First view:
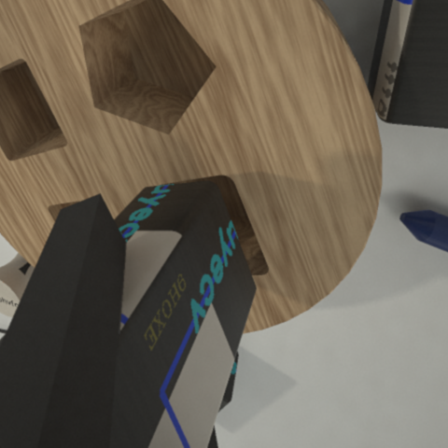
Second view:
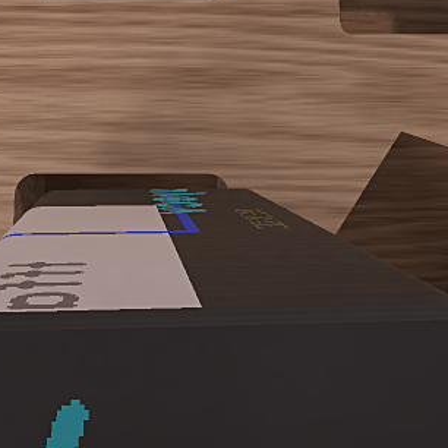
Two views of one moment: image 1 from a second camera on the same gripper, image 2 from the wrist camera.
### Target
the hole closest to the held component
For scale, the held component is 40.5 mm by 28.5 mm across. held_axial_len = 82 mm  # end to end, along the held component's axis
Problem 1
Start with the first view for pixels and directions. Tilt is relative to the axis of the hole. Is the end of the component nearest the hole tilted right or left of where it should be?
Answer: right
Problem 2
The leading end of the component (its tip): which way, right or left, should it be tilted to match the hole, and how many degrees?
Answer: Left, 7°
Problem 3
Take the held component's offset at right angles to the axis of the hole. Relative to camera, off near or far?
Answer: Near
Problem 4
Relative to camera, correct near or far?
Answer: Far
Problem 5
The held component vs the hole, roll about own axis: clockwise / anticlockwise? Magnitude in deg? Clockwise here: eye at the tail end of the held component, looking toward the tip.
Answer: 0°
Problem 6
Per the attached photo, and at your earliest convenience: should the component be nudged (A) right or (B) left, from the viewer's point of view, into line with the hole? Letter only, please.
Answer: A
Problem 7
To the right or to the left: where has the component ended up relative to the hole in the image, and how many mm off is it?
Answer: To the left, 3 mm
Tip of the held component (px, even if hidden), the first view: (197, 237)
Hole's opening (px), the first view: (210, 229)
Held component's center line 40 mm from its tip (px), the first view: (133, 345)
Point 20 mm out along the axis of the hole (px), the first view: (196, 273)
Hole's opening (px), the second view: (120, 255)
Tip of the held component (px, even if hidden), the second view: (149, 275)
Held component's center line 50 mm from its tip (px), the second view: (171, 381)
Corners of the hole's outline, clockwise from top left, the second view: (15, 173), (228, 173), (231, 341), (8, 341)
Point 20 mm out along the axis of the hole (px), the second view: (112, 293)
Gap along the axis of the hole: 11 mm
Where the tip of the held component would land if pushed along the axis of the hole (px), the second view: (150, 256)
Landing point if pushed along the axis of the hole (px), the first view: (205, 216)
